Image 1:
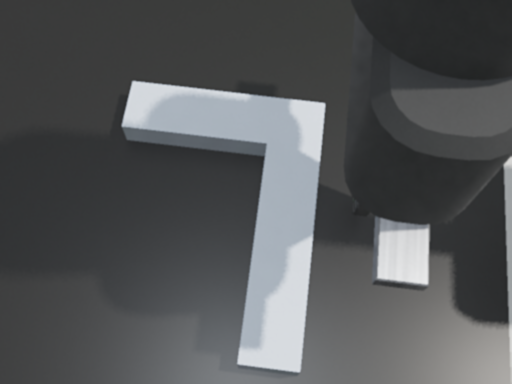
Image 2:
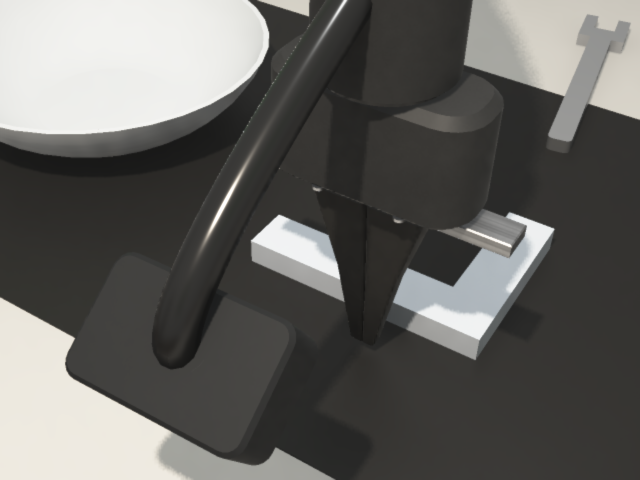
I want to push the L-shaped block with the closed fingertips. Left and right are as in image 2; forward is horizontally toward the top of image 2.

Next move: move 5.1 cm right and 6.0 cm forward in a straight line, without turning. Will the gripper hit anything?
Yes
